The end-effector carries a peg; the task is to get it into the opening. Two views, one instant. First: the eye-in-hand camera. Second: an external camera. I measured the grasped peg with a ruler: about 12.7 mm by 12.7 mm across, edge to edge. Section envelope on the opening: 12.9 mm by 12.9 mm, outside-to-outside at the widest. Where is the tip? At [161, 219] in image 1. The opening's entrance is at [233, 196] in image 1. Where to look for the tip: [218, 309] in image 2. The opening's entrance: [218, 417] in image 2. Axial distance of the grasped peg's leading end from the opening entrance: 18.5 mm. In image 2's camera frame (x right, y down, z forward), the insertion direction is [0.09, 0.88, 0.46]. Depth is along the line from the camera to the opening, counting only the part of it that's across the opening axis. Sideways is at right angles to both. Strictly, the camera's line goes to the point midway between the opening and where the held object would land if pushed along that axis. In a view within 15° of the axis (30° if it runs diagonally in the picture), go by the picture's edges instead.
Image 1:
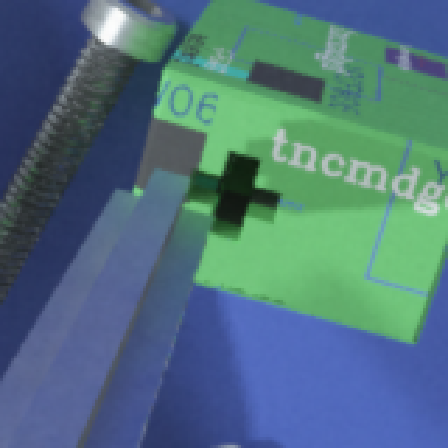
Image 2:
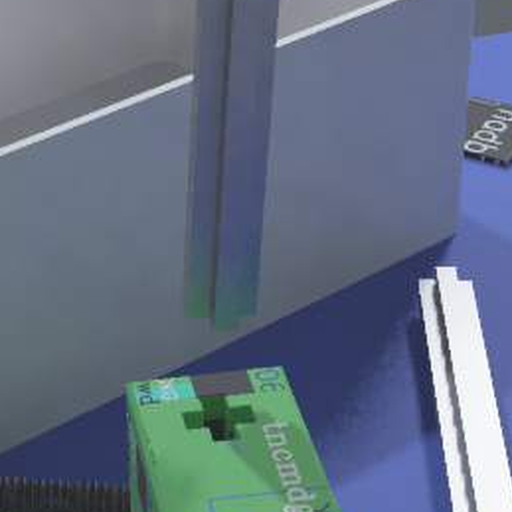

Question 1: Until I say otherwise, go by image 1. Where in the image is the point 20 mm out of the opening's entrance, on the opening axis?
[214, 252]
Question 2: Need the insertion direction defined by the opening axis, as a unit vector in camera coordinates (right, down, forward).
[0.01, -0.32, 0.95]
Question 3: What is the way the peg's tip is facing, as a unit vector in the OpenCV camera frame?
[-0.02, -0.28, 0.96]
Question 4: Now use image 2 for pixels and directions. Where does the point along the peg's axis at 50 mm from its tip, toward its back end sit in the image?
[233, 68]
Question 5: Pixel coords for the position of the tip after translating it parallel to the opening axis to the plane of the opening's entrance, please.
[219, 390]
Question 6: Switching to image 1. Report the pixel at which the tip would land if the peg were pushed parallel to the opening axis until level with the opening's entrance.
[184, 170]
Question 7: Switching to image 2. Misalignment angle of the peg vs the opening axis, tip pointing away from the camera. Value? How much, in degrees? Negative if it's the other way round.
0.4
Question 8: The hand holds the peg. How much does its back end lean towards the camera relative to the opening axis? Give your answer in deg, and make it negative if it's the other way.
0.4
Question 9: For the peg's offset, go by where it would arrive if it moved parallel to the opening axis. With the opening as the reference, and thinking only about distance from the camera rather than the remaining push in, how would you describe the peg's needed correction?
Closer to the camera
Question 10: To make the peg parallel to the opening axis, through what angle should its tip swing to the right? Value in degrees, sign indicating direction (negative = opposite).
3.2
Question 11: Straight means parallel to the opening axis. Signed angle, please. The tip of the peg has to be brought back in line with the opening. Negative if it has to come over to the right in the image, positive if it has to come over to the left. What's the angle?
-3.2°
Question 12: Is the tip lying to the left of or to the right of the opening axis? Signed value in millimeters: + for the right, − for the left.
0
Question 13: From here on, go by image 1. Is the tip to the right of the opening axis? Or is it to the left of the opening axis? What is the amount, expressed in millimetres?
left, 8 mm
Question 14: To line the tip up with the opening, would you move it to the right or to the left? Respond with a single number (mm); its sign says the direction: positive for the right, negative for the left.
8
